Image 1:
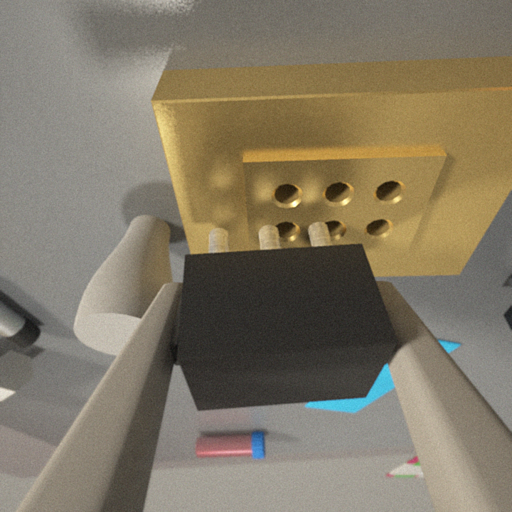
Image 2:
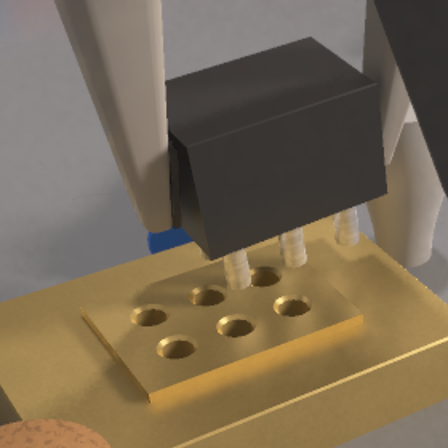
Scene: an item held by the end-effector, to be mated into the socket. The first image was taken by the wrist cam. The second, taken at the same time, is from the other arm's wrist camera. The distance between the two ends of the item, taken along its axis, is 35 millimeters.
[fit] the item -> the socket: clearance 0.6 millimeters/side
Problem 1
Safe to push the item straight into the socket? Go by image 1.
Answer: No. Swing the item's rear end 4° left, pivoting on its leading end. Move the item 17.5 mm right and 4.6 mm towards the camera. Then guide it straight in.
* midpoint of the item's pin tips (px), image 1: (268,248)
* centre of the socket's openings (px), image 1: (334,213)
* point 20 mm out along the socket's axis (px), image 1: (348,277)
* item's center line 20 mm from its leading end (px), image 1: (277,316)
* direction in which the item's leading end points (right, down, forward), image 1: [-0.07, -0.74, 0.67]
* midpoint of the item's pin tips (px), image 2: (280,246)
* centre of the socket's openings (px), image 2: (222,310)
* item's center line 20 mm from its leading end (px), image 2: (265,158)
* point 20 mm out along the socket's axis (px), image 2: (210,219)
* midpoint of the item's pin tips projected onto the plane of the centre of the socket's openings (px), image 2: (282,267)
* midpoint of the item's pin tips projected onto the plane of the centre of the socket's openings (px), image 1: (267,234)
